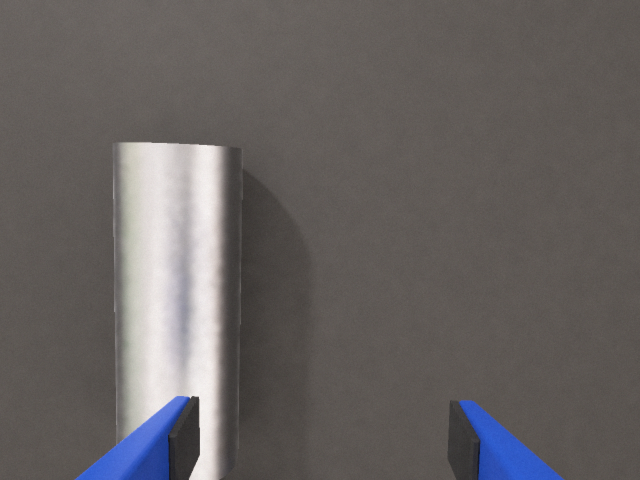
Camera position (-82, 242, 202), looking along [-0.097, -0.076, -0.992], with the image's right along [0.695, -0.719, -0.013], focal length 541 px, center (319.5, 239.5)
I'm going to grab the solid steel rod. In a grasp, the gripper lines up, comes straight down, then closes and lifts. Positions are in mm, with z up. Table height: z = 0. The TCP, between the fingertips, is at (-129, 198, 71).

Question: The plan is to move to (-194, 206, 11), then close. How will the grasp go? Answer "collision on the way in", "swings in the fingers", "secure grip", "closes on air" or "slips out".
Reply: swings in the fingers
